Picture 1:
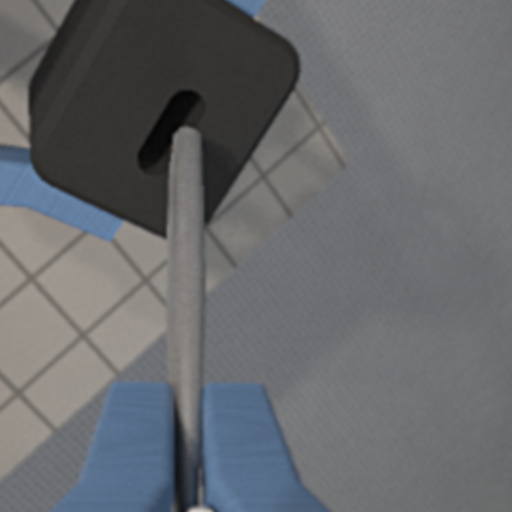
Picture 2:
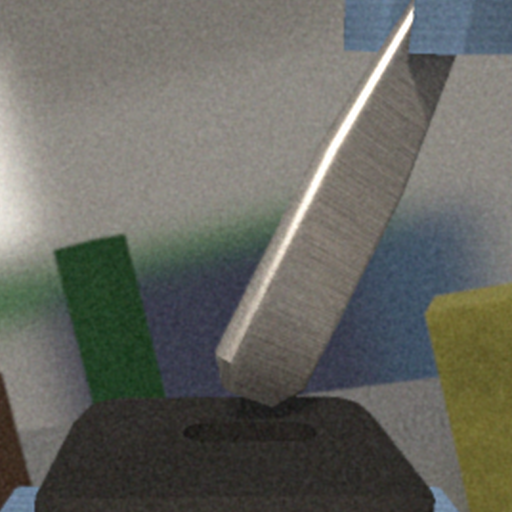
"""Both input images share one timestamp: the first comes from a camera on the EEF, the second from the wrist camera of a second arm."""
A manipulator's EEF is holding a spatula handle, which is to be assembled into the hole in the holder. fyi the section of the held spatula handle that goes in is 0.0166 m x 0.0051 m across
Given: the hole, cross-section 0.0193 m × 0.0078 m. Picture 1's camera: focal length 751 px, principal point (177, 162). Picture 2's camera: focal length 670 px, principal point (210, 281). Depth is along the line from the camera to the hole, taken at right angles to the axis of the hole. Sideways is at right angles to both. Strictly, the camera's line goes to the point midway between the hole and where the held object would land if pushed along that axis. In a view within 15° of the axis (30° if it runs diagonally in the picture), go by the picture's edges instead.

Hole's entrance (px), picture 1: (170, 133)
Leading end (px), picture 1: (184, 145)
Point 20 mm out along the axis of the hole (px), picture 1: (192, 169)
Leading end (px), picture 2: (249, 396)
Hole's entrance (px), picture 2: (249, 431)
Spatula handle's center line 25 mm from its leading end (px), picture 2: (326, 242)
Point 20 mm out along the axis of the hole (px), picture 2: (250, 294)
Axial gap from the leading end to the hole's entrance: 4.6 mm
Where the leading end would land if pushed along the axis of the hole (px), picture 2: (248, 426)
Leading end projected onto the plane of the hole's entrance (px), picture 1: (179, 138)
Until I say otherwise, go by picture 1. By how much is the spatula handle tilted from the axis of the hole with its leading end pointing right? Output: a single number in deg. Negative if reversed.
21
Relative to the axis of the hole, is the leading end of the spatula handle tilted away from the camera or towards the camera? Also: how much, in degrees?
17° towards
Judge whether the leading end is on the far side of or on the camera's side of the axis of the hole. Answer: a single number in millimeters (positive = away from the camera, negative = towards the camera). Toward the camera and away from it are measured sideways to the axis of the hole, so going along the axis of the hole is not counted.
1.9
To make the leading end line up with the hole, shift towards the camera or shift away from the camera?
Towards
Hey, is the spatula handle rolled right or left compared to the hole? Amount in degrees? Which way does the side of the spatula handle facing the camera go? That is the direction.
28° left
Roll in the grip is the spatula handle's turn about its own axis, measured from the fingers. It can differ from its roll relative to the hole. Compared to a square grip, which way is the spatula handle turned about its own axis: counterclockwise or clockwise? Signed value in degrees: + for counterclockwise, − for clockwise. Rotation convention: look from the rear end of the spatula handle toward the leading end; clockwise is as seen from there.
-5
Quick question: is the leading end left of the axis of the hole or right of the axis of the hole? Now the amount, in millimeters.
1.0 mm right
